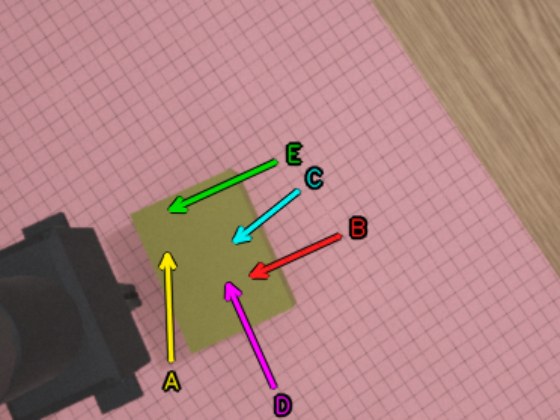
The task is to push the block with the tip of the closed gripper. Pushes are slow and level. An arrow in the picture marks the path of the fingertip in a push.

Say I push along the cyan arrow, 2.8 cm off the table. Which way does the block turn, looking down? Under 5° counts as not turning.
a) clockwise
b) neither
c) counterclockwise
b
